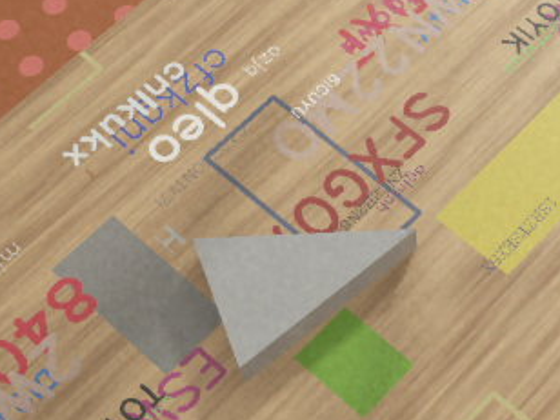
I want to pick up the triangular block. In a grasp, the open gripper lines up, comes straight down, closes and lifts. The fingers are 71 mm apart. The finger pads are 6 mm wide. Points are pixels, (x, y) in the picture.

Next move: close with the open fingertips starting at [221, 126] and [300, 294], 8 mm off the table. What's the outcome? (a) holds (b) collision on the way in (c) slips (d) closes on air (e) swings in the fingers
b
